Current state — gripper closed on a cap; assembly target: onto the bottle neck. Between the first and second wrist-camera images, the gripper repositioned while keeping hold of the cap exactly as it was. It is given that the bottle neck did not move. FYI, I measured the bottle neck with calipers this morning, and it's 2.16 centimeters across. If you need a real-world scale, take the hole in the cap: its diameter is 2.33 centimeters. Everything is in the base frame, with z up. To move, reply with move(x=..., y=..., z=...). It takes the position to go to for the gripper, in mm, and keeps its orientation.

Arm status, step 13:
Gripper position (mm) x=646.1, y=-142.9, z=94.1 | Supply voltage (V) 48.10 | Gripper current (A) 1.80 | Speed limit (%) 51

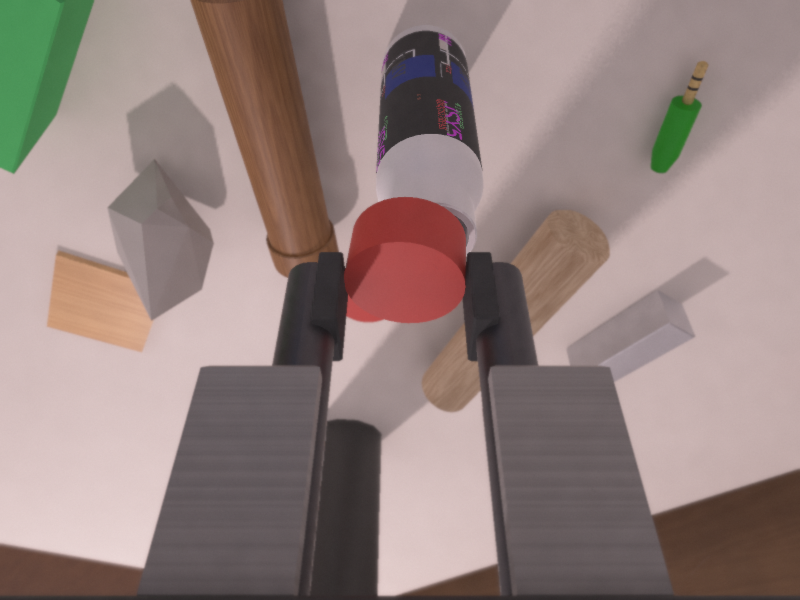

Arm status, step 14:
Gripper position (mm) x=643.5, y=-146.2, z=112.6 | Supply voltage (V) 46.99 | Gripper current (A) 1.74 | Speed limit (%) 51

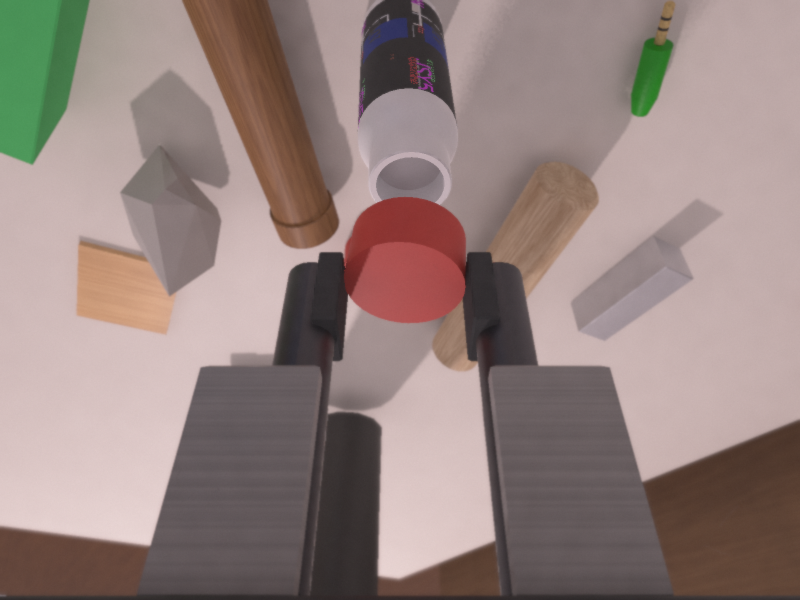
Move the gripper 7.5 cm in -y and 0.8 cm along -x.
move(x=635.5, y=-221.2, z=112.6)
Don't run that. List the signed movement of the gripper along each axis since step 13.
x=-2.6, y=-3.3, z=18.5
